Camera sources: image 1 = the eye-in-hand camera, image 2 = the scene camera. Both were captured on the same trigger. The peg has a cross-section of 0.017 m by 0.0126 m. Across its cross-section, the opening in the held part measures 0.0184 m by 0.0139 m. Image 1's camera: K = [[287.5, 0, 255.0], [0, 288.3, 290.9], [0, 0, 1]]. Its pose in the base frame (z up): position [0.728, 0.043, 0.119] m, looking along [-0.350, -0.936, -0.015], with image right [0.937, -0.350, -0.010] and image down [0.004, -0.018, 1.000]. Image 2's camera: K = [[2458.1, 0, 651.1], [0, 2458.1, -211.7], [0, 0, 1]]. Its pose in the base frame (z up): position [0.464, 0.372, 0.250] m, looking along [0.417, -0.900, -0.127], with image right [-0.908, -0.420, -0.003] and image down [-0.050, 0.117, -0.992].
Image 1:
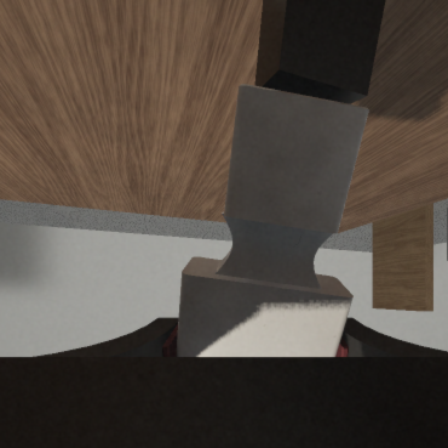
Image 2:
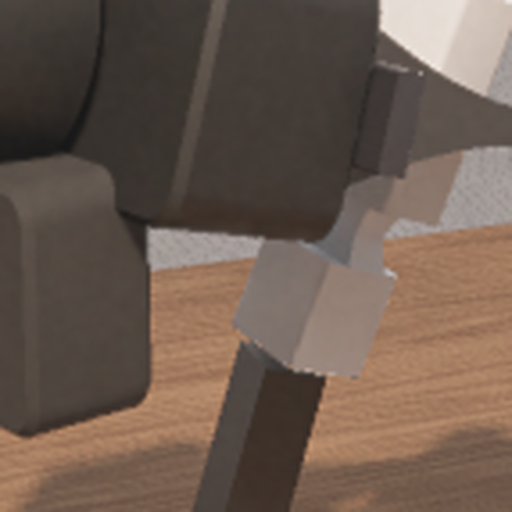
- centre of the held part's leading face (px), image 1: (297, 108)
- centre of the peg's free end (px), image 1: (307, 95)
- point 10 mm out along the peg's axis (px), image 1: (299, 154)
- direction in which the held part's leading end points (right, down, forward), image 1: [0.15, -0.93, -0.35]
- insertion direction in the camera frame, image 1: [0.11, -0.96, -0.27]
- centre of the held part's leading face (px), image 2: (294, 352)
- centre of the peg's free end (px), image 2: (283, 359)
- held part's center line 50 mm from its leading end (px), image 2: (387, 107)
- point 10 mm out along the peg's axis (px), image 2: (297, 309)
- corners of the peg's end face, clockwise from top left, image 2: (240, 340), (300, 350), (327, 378), (265, 369)
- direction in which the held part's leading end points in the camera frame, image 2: [-0.35, 0.93, -0.03]
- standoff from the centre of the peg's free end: 2.0 mm
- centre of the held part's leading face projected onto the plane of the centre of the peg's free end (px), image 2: (291, 362)
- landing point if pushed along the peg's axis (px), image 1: (299, 96)
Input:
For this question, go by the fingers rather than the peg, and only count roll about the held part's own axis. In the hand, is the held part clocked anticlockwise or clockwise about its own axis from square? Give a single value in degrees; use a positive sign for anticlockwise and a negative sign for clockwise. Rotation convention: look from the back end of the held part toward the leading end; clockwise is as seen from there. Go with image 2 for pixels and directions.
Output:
-1
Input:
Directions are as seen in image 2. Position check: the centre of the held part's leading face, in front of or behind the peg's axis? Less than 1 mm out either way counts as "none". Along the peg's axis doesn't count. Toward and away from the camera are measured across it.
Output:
none
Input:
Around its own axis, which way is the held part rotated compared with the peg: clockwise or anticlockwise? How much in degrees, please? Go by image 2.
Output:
anticlockwise, 17 degrees
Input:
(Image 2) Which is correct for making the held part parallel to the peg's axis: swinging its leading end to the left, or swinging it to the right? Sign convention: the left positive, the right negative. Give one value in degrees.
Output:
-5
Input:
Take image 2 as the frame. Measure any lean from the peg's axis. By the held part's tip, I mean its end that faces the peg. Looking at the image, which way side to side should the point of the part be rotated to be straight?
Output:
Right
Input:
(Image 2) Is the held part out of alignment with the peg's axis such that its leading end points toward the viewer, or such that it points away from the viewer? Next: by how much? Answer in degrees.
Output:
toward, 1 degree
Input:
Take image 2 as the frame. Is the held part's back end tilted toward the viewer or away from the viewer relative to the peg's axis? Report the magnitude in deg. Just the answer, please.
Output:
away, 1 degree
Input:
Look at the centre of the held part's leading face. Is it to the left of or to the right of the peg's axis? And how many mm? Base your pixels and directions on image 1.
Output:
left, 1.5 mm
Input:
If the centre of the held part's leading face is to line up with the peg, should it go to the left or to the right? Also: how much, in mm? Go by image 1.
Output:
right, 1.5 mm
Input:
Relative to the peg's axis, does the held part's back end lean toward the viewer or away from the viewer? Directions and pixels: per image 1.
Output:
away
